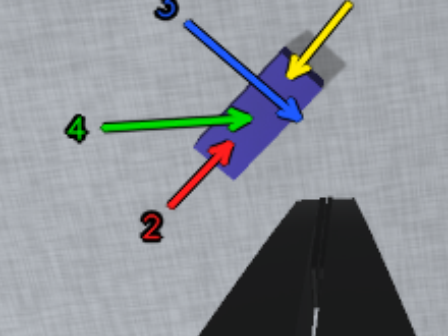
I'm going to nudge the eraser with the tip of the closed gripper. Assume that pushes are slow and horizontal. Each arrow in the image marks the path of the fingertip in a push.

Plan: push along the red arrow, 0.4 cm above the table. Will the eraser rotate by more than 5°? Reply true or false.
false
